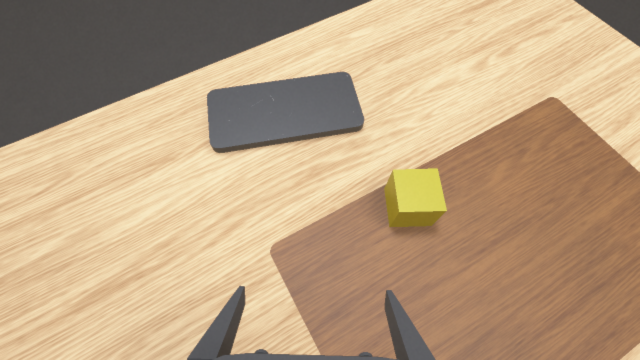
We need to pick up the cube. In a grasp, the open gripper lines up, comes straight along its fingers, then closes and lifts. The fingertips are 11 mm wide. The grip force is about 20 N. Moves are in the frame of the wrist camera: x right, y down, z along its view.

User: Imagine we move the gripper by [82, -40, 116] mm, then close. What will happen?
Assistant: It's held firmly, and lifts cleanly.

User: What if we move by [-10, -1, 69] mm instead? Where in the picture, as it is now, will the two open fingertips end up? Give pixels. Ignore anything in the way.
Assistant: [253, 257] and [351, 260]

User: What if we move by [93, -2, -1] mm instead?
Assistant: [437, 289] and [577, 293]

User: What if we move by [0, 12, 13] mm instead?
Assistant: [250, 308] and [380, 312]

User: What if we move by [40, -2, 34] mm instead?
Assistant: [326, 271] and [441, 274]
